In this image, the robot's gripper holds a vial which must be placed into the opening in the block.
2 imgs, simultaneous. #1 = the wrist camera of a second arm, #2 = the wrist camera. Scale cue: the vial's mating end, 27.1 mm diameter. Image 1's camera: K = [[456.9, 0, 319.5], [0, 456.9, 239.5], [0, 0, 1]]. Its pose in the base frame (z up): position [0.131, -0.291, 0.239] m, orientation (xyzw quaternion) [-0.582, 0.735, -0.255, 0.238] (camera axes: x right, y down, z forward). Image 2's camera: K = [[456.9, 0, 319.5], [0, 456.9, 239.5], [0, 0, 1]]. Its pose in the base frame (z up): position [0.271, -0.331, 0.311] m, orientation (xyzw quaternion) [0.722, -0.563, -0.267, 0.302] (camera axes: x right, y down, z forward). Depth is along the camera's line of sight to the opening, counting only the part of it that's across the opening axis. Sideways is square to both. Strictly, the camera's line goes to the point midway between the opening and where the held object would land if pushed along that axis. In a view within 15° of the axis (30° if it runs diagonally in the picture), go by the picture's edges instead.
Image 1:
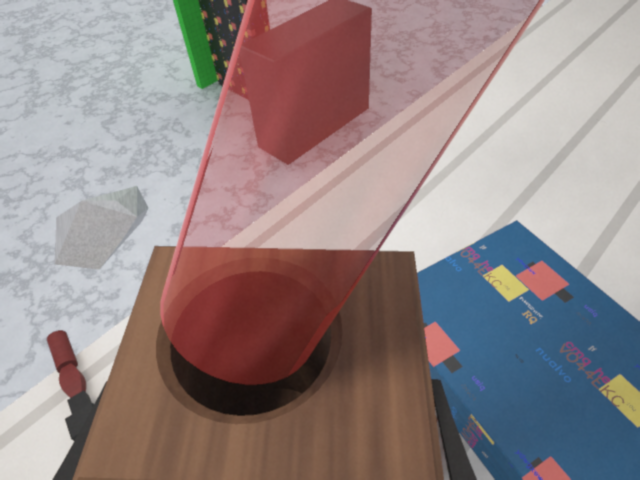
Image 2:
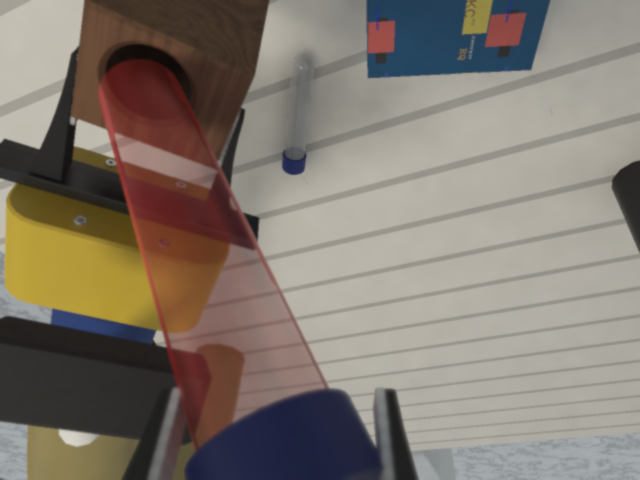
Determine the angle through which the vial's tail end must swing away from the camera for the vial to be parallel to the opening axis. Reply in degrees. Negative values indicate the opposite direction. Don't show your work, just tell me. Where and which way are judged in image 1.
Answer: -2.0

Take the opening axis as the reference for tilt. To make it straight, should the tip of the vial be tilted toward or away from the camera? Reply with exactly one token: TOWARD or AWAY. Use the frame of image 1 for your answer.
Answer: AWAY

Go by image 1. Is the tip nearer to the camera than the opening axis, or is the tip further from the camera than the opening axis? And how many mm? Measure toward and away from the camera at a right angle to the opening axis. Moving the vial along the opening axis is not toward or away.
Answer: 0.1 mm nearer

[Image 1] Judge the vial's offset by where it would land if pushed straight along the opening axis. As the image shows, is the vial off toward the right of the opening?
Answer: No

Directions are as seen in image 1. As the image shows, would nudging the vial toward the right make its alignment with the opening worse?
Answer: No

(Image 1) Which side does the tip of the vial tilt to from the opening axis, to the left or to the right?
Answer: left
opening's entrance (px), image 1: (250, 329)
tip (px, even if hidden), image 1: (240, 316)
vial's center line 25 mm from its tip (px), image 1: (292, 207)
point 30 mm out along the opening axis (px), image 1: (222, 216)
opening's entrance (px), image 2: (148, 87)
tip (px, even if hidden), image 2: (141, 95)
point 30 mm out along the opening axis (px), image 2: (123, 139)
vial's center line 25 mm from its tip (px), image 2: (156, 136)
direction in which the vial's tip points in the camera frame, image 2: [-0.42, -0.69, 0.58]
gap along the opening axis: 5.4 mm
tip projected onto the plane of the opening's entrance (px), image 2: (145, 87)
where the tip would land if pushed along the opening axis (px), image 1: (244, 332)

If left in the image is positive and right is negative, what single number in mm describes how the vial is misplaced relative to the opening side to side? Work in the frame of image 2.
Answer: +0.8 mm

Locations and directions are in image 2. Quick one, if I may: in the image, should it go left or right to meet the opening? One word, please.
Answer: right
